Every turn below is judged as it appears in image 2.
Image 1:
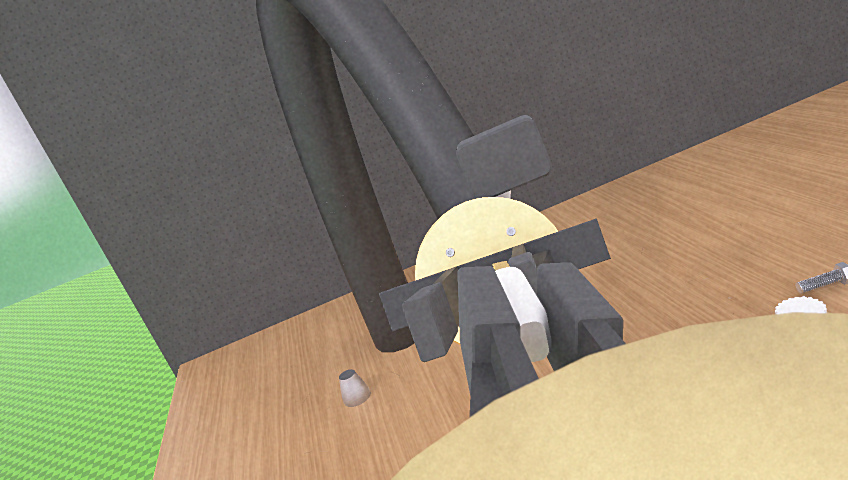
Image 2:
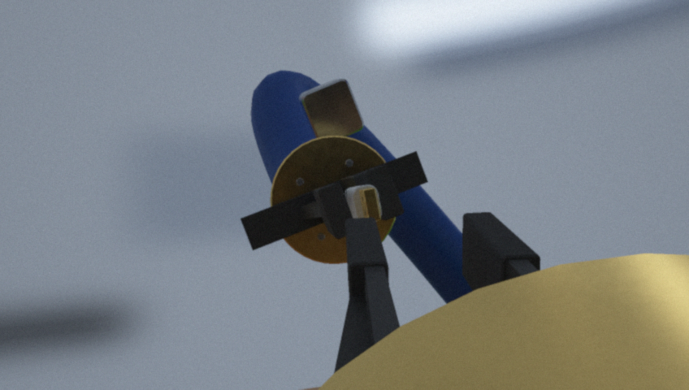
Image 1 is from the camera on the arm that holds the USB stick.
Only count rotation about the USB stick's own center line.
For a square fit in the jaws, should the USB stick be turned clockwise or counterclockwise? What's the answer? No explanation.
Counterclockwise
